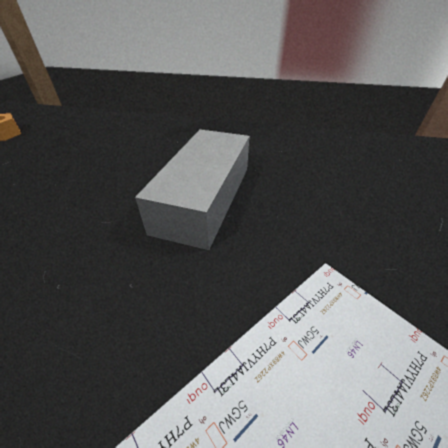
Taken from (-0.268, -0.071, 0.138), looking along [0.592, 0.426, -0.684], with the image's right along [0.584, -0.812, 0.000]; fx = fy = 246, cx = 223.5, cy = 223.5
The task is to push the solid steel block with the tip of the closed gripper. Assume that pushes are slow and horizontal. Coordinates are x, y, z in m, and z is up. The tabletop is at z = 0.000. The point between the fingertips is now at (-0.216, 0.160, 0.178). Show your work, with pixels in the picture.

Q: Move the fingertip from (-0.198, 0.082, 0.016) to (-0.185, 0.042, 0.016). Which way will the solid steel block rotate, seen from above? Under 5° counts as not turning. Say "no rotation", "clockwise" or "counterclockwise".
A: Center of mass: (203, 180)
Path: (115, 209) to (164, 221)
Looking along the push, its line passes 0.055 m right of the center of mass.
Pushing on the right turns it counterclockwise.
Answer: counterclockwise
